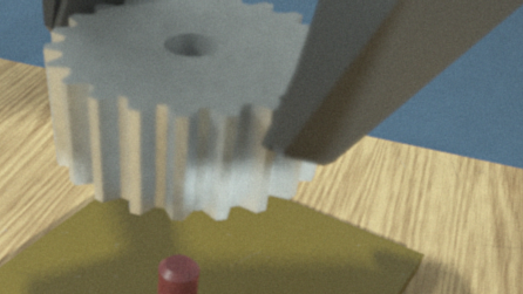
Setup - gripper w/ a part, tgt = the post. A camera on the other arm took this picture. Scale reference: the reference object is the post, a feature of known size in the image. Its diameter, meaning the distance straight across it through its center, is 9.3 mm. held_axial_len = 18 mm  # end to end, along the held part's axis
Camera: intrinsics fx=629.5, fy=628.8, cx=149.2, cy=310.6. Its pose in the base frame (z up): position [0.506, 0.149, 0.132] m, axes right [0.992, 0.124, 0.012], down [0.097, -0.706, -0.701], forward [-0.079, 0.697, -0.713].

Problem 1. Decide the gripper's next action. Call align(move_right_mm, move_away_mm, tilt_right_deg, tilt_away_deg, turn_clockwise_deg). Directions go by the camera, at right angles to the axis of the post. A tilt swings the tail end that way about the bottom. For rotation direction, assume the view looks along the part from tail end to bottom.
align(-0.1, 0.0, 0, 0, 0)
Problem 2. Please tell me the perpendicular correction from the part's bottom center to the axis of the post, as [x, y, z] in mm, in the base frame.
[-0.1, 0.0, 0.0]
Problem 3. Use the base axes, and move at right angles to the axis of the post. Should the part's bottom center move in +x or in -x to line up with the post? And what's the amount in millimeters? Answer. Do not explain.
-x, 0.1 mm
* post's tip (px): (179,263)
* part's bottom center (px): (187,140)
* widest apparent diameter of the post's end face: 29 px
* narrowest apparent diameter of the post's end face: 19 px
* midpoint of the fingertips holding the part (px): (174,93)
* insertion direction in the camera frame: [-0.01, 0.70, 0.71]
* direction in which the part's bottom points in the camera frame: [-0.01, 0.70, 0.71]
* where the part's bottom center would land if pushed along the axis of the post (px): (179,263)
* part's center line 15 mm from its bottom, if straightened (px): (191,62)
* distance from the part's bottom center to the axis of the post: 0.1 mm
